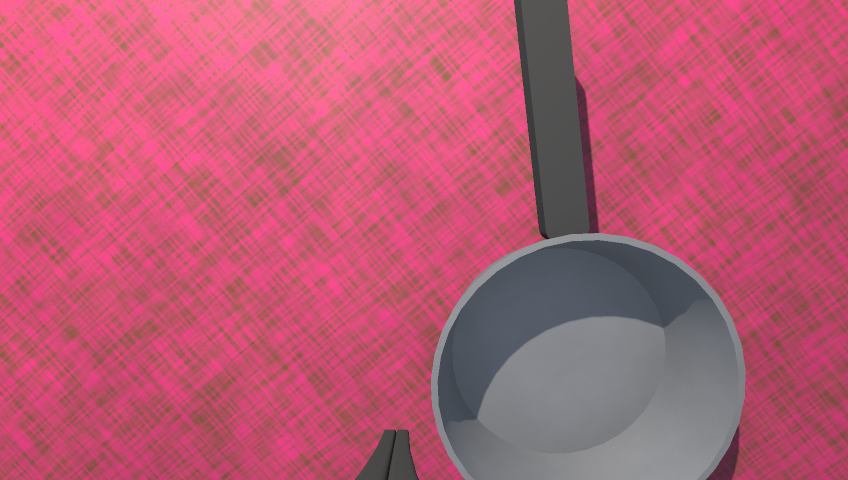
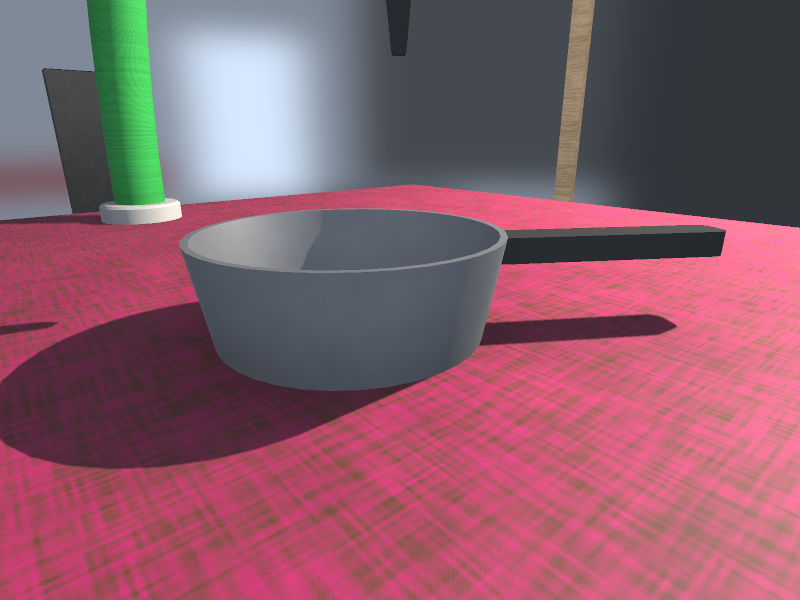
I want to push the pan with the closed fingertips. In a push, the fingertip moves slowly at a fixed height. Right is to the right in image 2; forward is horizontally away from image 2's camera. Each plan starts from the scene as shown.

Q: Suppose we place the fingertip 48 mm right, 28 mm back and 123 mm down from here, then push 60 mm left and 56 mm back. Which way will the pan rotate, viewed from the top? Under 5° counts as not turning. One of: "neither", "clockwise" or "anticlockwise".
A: neither

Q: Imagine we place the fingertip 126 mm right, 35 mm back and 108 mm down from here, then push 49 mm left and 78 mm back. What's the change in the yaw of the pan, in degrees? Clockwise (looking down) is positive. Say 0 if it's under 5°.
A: 25

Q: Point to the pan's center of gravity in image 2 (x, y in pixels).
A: (366, 294)

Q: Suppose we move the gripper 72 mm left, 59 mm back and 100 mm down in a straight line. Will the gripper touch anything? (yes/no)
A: no
